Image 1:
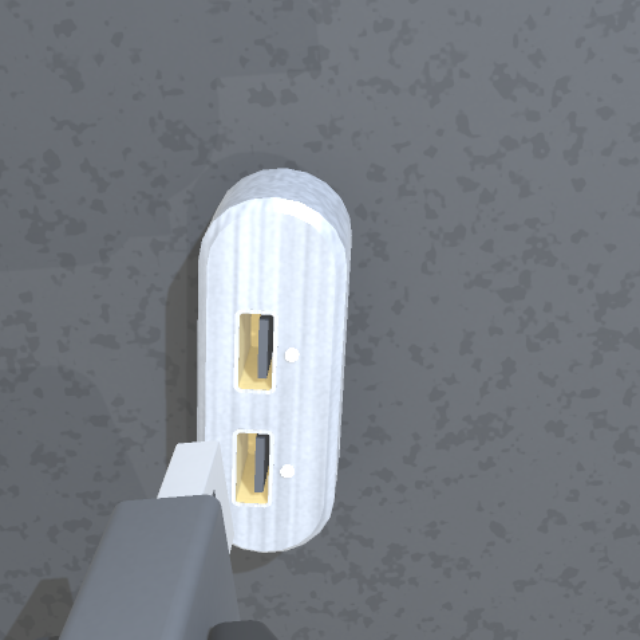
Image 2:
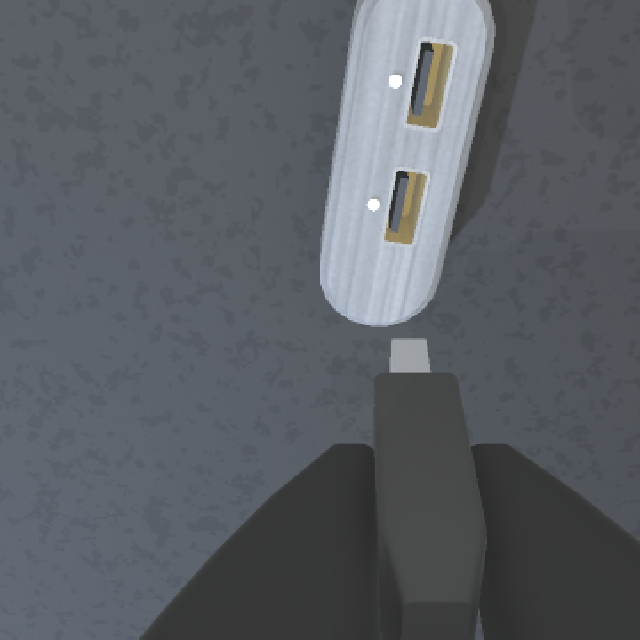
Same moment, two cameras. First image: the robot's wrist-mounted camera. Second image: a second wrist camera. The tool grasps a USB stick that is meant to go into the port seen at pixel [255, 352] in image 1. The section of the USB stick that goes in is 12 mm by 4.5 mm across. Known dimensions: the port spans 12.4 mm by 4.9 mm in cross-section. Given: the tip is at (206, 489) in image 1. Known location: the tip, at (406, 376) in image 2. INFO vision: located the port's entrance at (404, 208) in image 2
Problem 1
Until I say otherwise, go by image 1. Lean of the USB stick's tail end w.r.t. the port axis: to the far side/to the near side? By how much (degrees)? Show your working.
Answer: Tip at (206, 489)
10 mm back along its center line: (185, 557)
If it were straight, that would be at (185, 557)
The difference has a component of 0.0 px to the near side
At about 8.64 px/mm, that's 0.0 / 8.64 = 0.0 mm
Its tail end leans asin(0.0 / 10) = 0° that way
Answer: 0 degrees
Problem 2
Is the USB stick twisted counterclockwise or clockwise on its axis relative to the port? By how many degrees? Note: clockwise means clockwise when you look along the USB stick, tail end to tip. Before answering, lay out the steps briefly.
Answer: Across its tip, its midline runs from (184, 491) to (227, 487)
Matched to the port, that would run from (184, 488) to (227, 490)
So it's rolled about 9° counterclockwise
Answer: 9 degrees counterclockwise
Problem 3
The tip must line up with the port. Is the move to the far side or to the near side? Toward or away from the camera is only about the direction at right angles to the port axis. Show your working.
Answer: Image 1: tip at (206, 489), port at (255, 352)
Image 2: tip at (406, 376), port at (404, 208)
Let g be the gap along the axis, d the offset away from image 1's camera, and s the offset to the right in image 1
s ≈ -1.1 mm
In image 1 it looks 14.7 mm out along the axis: 0.52 g + 0.85 d + 0.01 s = 14.7
In image 2 it looks 21.6 mm out along the axis: 0.39 g - 0.79 d - 0.48 s = 21.6
Solving: g = 39.8 mm, d = -7.0 mm
Answer: Far side
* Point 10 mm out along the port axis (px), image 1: (244, 390)
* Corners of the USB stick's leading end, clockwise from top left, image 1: (176, 442), (219, 438), (235, 535), (193, 538)
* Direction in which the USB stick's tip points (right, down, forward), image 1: [-0.03, -0.30, 0.95]
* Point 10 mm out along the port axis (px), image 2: (408, 233)
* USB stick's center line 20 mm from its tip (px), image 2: (416, 473)
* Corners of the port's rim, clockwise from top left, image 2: (397, 169), (427, 174), (412, 244), (383, 240)
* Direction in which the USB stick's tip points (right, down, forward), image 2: [0.00, -0.57, 0.82]
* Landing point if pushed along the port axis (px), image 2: (393, 247)
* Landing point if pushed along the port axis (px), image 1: (261, 307)
